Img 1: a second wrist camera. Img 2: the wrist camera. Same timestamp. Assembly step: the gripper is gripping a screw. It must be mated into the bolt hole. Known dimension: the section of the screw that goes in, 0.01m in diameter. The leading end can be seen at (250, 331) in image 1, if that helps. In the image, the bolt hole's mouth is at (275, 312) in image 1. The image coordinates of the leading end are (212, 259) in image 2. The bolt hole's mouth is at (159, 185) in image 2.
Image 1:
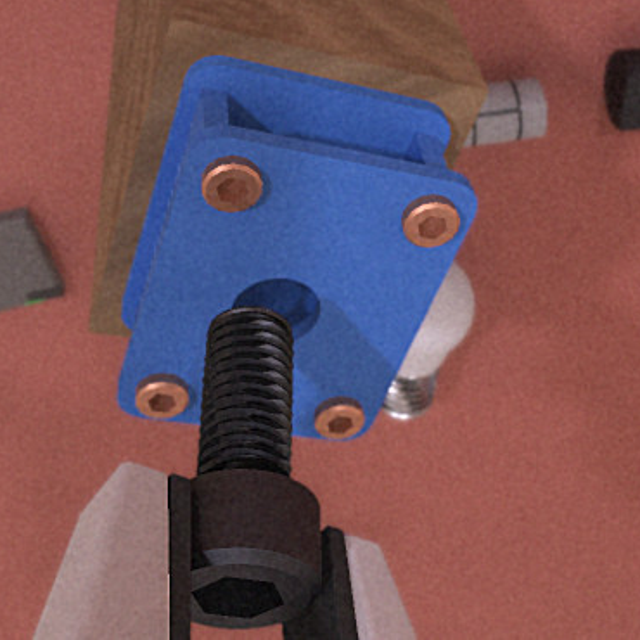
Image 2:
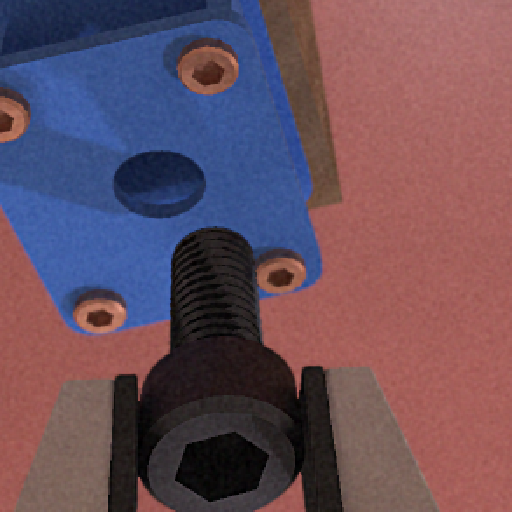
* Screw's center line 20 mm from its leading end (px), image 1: (243, 489)
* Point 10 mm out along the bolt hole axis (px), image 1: (282, 371)
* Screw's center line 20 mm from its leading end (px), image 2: (218, 380)
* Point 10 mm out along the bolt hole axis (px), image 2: (157, 244)
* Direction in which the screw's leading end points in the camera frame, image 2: [-0.13, -0.44, 0.89]
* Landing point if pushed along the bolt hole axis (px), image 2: (211, 203)
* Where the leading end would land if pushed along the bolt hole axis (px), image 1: (246, 276)

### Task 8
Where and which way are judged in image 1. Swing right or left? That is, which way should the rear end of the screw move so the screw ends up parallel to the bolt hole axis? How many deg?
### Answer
6° right

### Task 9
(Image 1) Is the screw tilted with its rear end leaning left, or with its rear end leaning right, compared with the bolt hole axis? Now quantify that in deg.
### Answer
6° left

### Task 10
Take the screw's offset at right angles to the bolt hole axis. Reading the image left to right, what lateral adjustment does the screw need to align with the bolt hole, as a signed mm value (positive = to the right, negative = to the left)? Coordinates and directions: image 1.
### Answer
+3 mm

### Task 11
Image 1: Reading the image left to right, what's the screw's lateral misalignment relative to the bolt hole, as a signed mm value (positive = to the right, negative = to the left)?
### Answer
-3 mm

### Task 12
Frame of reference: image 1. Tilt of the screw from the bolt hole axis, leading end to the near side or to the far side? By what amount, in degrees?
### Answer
7° to the near side

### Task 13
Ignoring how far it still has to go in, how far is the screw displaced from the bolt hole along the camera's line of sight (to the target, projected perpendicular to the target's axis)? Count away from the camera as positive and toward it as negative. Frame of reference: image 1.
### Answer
-6 mm

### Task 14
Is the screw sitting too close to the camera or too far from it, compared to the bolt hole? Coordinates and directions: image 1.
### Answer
Too close

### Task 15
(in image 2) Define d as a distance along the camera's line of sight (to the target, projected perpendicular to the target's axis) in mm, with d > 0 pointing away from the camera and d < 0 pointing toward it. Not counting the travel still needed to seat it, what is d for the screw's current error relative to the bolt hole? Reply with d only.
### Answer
3

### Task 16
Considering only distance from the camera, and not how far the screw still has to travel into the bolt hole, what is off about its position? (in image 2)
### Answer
It is too far from the camera

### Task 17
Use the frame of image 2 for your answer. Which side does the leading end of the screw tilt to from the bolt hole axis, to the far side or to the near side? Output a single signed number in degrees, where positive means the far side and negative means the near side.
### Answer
10

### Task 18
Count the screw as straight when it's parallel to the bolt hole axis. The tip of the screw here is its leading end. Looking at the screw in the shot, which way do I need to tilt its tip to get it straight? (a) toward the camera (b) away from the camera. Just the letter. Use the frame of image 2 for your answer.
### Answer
a
